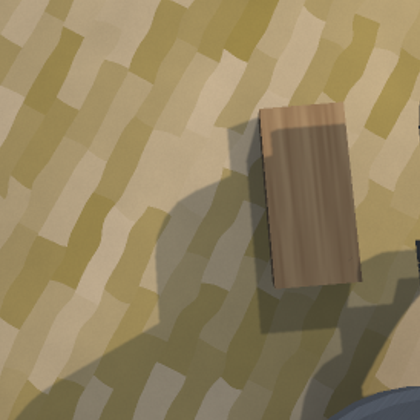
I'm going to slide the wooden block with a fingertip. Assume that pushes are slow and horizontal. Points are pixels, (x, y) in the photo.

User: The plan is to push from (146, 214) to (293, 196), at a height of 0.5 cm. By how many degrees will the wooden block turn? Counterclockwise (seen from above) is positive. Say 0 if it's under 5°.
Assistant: 0

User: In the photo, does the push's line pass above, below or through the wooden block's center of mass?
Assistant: Through it

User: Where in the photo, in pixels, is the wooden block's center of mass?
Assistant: (307, 194)
